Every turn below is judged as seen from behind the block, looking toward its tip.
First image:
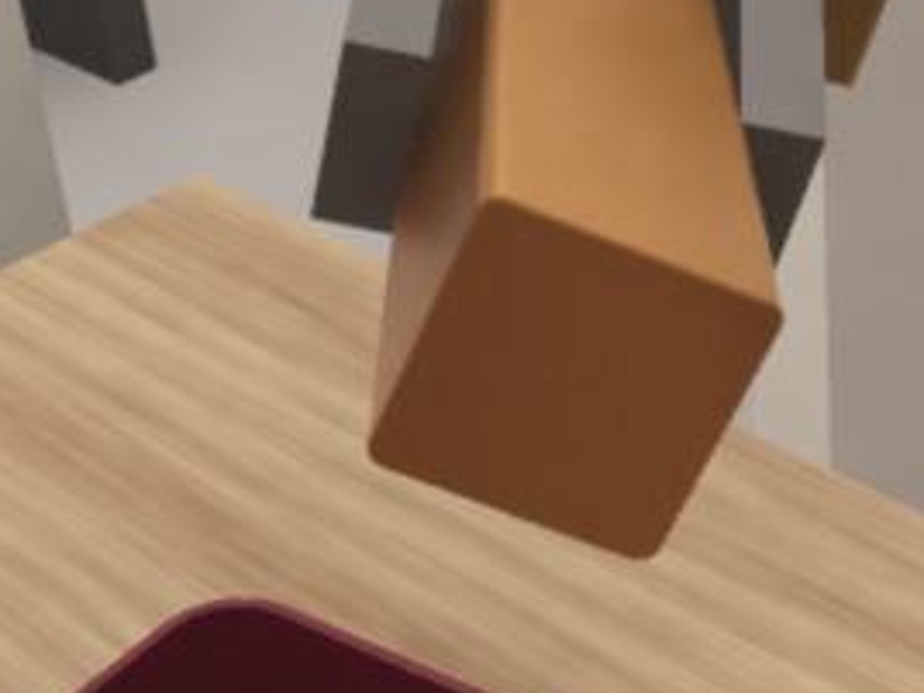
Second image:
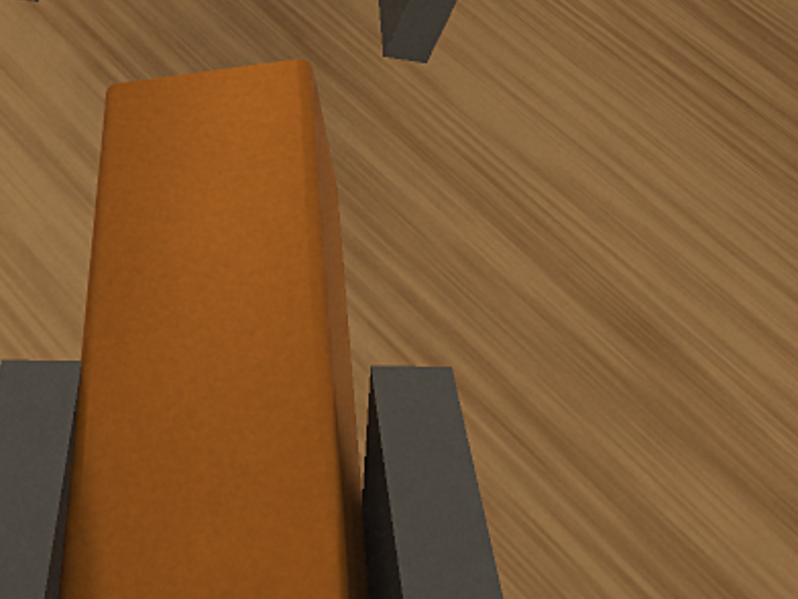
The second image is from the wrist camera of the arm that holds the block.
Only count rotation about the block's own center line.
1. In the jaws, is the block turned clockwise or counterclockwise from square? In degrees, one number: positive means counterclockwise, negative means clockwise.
11

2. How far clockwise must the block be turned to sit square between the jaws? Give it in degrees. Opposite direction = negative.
11
